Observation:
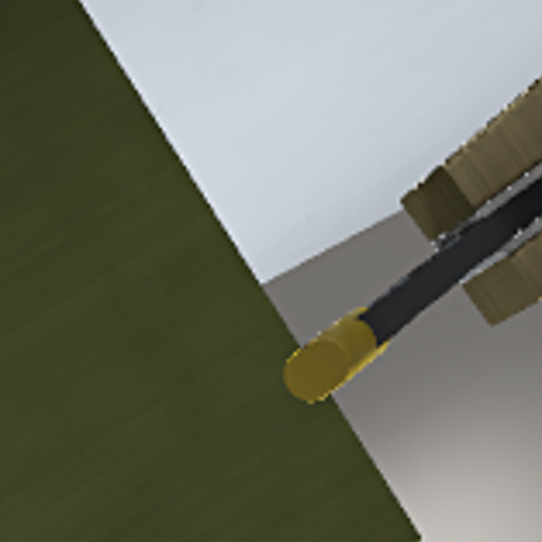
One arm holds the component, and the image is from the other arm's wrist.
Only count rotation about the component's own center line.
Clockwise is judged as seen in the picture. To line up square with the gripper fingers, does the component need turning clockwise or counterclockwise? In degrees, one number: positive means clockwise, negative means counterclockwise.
0
